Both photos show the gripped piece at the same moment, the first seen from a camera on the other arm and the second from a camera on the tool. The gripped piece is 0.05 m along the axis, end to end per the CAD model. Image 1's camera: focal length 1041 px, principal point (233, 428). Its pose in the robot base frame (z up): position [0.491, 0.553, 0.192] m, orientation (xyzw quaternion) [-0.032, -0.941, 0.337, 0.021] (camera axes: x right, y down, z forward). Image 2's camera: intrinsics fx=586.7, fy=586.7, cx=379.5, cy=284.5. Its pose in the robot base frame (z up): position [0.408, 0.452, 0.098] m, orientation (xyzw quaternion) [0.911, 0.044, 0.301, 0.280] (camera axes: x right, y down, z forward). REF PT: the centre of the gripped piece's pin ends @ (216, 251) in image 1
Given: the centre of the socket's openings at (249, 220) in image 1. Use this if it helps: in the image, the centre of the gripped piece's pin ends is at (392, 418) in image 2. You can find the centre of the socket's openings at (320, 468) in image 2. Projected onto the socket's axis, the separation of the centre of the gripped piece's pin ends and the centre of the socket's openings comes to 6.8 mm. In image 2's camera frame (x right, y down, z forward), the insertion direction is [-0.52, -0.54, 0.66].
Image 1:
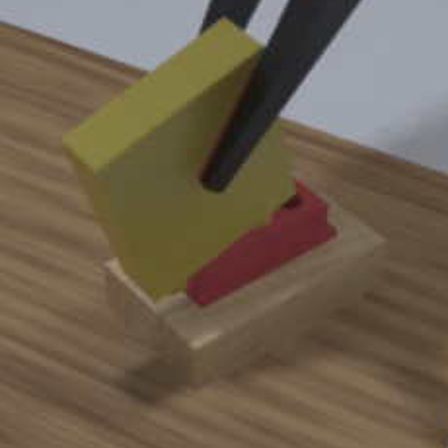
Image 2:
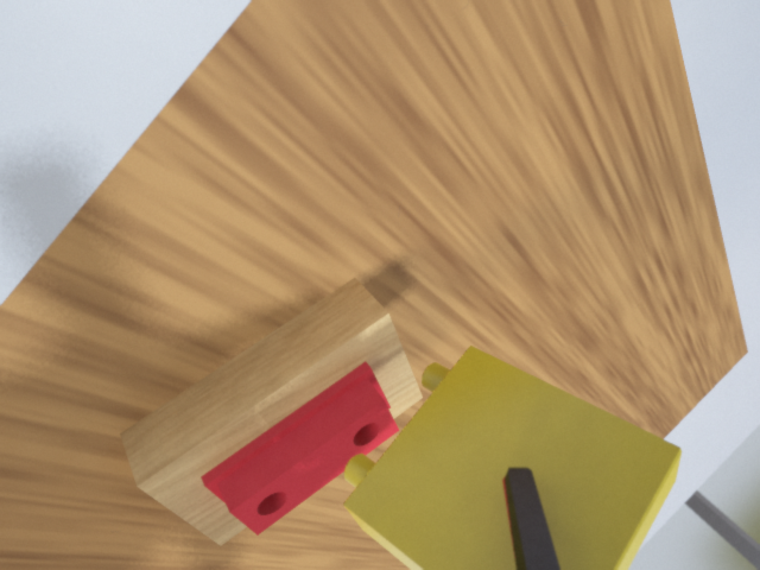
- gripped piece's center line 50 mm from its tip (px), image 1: (161, 91)
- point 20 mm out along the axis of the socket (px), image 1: (252, 152)
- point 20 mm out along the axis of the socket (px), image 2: (365, 541)
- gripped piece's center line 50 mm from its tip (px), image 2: (624, 566)
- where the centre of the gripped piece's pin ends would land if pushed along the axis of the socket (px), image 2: (375, 396)
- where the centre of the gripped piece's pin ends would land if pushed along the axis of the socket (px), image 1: (216, 273)
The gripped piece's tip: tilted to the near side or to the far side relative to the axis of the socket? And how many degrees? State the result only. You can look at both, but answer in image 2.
far side, 1°
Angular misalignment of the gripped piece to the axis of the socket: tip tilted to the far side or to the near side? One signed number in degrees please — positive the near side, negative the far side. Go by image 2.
-1
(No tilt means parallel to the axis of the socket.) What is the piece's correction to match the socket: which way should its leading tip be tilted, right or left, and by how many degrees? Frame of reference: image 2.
Right, 17 degrees
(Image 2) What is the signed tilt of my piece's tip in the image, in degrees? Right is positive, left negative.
-17°
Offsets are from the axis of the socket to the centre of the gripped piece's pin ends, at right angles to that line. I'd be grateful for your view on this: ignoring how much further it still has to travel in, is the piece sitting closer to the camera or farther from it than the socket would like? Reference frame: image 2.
closer
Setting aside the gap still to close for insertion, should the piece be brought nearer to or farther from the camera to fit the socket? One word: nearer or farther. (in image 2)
farther
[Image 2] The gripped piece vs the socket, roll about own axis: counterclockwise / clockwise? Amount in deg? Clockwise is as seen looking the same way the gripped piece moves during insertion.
clockwise, 1°
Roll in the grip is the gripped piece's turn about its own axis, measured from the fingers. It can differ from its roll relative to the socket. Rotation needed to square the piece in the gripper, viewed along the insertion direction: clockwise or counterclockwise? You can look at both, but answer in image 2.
Clockwise
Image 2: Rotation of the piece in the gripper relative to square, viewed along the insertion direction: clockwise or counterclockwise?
Counterclockwise
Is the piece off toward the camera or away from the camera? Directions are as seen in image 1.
toward the camera
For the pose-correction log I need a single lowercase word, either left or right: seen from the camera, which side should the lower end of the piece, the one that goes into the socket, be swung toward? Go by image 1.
left
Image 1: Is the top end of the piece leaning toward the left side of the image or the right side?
Left side
